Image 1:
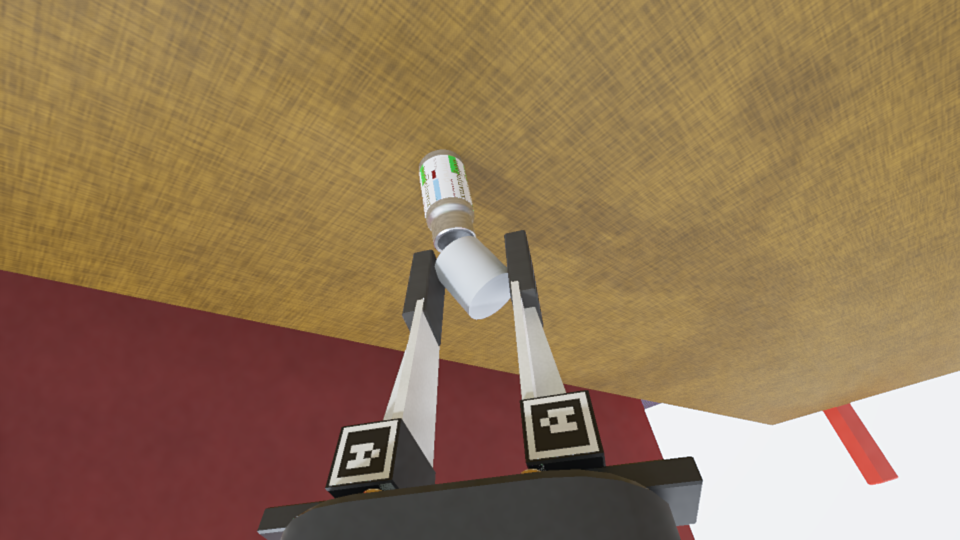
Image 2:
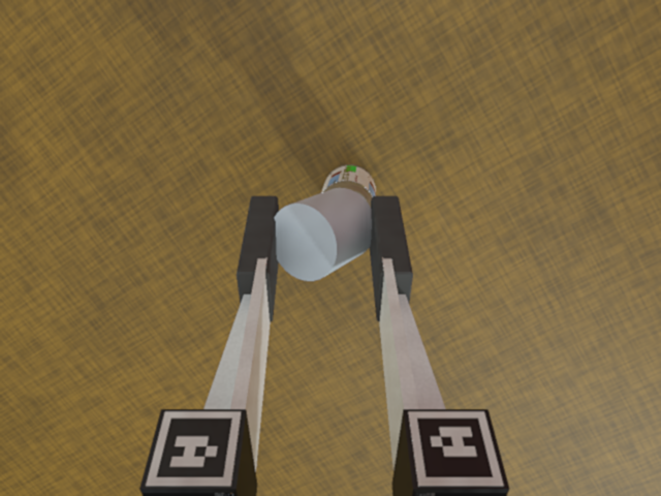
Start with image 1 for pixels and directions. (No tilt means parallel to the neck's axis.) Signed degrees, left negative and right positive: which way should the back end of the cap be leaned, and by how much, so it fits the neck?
-27°
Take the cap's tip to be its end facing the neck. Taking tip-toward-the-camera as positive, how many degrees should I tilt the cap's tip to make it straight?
4 degrees
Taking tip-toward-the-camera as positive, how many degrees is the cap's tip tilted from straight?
-4 degrees
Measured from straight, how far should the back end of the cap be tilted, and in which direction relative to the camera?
4°, away from the camera
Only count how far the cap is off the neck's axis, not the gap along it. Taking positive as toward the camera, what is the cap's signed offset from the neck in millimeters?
-2.0 mm
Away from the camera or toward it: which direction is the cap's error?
Away from the camera.
